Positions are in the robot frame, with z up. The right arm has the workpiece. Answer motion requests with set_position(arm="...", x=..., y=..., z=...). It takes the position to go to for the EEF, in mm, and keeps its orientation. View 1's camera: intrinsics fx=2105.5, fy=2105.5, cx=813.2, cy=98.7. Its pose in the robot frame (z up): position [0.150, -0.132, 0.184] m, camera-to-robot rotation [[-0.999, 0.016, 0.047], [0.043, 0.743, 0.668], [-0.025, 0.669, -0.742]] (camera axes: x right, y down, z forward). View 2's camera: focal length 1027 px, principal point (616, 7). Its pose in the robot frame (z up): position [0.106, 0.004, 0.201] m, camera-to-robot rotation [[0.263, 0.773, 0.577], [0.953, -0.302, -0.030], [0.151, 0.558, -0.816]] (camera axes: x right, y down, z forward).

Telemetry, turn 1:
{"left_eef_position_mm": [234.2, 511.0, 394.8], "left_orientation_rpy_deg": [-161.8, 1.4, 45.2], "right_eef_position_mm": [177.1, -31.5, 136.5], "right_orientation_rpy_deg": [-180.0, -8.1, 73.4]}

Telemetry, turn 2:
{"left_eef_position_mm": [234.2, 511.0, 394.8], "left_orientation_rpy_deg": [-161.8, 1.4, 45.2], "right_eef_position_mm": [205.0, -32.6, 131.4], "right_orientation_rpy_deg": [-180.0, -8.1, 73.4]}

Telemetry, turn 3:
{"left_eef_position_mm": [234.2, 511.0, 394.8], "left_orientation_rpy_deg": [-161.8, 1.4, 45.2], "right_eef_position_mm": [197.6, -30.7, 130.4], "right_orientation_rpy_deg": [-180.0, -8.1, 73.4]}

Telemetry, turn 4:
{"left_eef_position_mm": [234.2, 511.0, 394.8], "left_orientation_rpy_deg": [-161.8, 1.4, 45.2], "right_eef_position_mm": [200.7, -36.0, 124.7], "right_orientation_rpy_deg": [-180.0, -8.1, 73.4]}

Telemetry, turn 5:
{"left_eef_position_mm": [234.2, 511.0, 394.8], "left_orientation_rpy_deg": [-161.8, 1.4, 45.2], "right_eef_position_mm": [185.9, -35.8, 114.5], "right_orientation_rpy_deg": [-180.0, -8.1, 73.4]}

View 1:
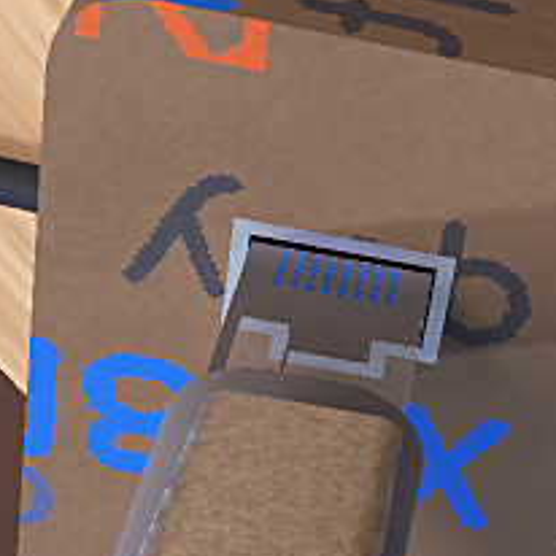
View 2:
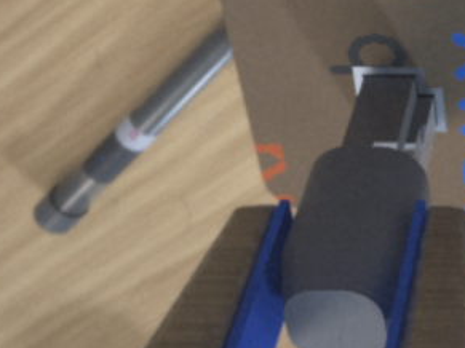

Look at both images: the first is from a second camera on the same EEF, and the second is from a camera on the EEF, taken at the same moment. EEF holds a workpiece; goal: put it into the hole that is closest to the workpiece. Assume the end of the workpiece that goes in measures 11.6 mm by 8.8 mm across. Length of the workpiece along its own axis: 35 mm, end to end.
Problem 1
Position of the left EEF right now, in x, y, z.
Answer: [234.2, 511.0, 394.8]

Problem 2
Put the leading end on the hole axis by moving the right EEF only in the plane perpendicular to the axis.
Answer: set_position(arm="right", x=185.9, y=-35.9, z=114.5)

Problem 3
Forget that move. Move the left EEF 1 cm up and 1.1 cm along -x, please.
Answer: set_position(arm="left", x=223.2, y=511.0, z=404.8)

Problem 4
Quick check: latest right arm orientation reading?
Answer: [-180.0, -8.1, 73.4]
